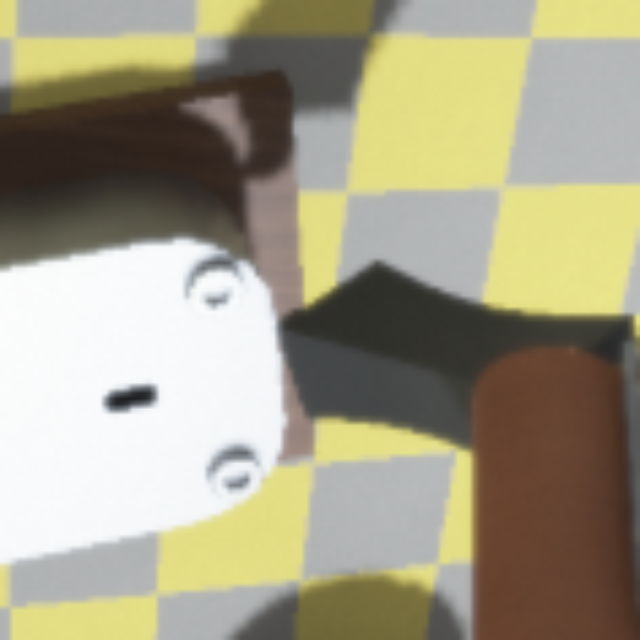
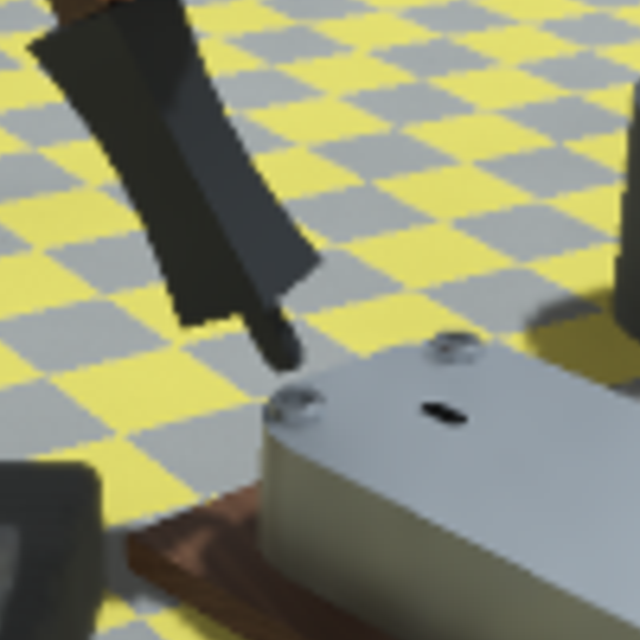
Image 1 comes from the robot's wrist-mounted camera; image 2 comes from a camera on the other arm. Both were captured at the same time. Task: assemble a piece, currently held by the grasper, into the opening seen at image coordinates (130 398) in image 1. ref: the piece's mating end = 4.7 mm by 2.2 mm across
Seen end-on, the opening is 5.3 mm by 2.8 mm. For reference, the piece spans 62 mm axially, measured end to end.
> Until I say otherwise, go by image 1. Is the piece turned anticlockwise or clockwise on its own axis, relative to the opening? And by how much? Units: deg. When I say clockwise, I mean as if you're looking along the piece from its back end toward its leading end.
Unclear from this view: somewhere between 15.0 degrees clockwise and 17.0 degrees anticlockwise. A closer look or another angle would help.
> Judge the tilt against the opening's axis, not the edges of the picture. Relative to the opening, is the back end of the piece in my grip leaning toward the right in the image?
Yes
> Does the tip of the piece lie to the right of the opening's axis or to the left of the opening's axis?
right
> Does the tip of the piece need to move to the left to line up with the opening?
yes
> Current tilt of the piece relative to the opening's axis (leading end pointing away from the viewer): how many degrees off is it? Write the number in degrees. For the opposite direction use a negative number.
+11.3
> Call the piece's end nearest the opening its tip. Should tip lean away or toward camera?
toward
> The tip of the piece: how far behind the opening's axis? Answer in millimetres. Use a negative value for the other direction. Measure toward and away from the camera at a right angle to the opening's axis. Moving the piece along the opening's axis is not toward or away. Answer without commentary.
-2.4
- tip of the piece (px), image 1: (287, 322)
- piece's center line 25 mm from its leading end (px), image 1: (471, 374)
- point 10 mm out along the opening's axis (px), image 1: (151, 463)
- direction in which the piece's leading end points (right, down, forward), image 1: [-0.75, -0.11, 0.65]
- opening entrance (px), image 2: (443, 413)
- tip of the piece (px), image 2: (290, 368)
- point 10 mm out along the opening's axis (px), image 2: (449, 317)
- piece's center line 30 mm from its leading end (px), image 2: (143, 92)
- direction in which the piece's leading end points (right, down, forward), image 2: [0.44, 0.84, 0.32]
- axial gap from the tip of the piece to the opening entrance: 0.9 mm
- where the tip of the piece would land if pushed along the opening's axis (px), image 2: (290, 377)
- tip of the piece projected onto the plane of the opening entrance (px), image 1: (284, 317)
